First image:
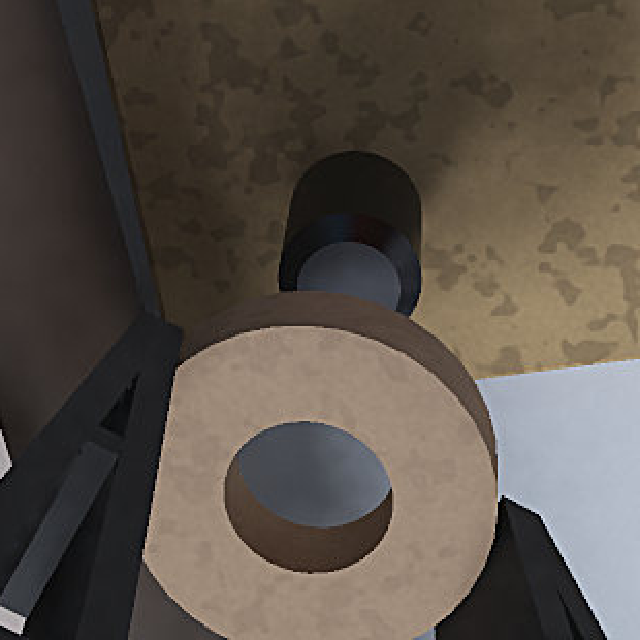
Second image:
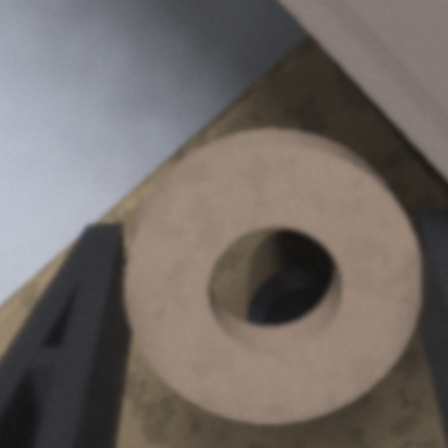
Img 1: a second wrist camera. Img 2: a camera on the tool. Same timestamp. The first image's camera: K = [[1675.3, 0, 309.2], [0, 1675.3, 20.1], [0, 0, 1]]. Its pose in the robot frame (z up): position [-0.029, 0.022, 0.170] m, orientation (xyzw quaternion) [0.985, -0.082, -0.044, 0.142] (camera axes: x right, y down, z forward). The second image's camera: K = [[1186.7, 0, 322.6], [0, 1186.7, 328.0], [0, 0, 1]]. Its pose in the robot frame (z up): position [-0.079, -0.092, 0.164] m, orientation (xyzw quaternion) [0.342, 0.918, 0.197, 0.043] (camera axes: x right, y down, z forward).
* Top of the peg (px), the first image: (348, 288)
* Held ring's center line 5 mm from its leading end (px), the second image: (274, 283)
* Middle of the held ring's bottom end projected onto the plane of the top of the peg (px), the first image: (323, 398)
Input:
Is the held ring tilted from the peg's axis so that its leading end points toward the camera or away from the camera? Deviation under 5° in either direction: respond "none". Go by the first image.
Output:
none
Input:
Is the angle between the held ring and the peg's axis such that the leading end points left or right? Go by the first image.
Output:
Right
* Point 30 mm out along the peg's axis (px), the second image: (313, 438)
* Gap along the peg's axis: 10.0 mm
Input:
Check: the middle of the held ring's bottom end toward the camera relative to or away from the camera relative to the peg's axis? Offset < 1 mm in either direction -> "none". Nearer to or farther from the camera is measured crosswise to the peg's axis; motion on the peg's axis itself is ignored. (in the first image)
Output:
Away
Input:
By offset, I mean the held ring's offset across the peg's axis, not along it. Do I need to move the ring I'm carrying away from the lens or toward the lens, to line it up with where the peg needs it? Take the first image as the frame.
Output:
I need to move it toward the lens.
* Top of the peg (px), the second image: (301, 323)
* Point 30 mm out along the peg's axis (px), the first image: (332, 463)
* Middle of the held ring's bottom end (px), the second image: (271, 268)
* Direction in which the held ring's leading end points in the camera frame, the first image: [0.11, -0.27, 0.96]
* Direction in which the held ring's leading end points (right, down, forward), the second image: [-0.10, -0.39, 0.92]
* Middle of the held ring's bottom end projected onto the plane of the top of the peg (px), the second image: (270, 239)
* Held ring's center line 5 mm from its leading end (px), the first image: (310, 484)
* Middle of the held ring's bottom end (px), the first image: (316, 455)
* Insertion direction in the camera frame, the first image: [0.06, -0.29, 0.96]
